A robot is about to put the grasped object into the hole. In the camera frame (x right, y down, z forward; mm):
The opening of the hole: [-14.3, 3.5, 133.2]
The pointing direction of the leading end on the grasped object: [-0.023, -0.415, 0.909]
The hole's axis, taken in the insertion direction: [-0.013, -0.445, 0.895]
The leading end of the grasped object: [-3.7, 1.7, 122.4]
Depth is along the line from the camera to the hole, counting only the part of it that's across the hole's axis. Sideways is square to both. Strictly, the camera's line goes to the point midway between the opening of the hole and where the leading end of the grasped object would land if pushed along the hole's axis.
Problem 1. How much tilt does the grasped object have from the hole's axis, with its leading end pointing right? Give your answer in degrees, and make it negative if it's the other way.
-0.3
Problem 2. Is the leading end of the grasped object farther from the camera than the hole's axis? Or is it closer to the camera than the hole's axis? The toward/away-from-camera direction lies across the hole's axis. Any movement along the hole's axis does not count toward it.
Closer
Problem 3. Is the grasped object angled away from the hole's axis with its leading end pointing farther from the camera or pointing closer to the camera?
Farther
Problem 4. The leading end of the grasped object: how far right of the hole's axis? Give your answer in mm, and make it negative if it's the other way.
10
